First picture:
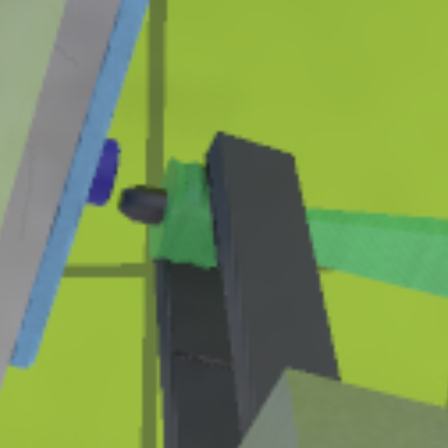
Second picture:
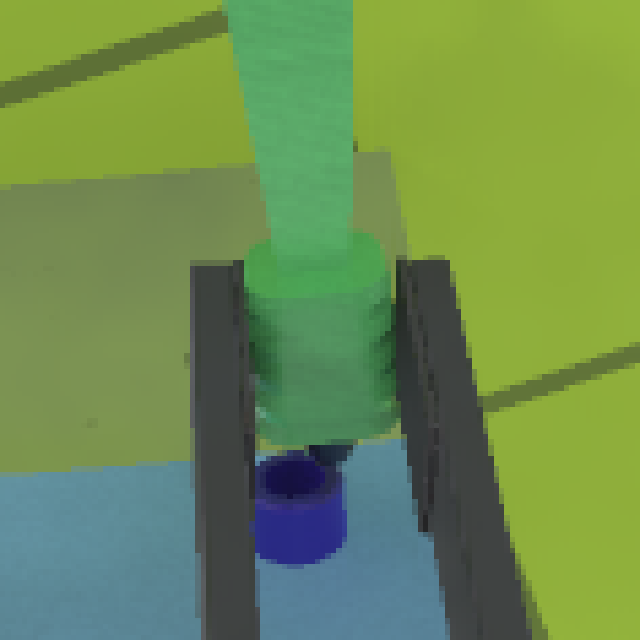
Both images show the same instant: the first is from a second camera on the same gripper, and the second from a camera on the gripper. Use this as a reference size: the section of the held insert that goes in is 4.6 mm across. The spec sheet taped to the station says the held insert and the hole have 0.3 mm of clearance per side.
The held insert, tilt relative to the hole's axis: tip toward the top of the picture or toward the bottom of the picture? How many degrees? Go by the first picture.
0.5° down

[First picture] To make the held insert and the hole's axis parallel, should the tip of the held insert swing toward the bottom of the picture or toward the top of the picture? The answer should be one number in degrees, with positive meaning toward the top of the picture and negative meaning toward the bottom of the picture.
0.5

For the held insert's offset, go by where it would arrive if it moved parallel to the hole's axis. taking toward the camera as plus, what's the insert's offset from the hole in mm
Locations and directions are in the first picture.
-2 mm

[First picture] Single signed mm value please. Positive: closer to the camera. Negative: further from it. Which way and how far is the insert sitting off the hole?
-2

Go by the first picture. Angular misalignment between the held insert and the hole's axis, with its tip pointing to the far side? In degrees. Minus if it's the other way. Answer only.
0.3

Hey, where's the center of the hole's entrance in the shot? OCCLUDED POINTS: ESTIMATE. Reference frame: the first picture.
(111, 173)

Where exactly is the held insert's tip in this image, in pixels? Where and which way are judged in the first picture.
(120, 200)

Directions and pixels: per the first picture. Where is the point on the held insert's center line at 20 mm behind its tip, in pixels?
(277, 229)

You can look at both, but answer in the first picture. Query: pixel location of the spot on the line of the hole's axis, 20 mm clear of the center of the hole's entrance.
(270, 205)

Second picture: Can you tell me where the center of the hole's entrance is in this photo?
(293, 478)

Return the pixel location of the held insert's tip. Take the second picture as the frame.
(332, 457)

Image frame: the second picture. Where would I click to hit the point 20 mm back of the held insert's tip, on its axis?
(313, 258)

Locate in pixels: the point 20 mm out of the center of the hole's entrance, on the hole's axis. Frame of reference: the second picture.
(275, 281)

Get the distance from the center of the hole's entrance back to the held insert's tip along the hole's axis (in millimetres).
2

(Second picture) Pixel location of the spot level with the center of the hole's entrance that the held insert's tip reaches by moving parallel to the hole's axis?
(333, 475)

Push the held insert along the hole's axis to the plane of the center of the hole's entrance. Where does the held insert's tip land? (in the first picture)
(104, 196)
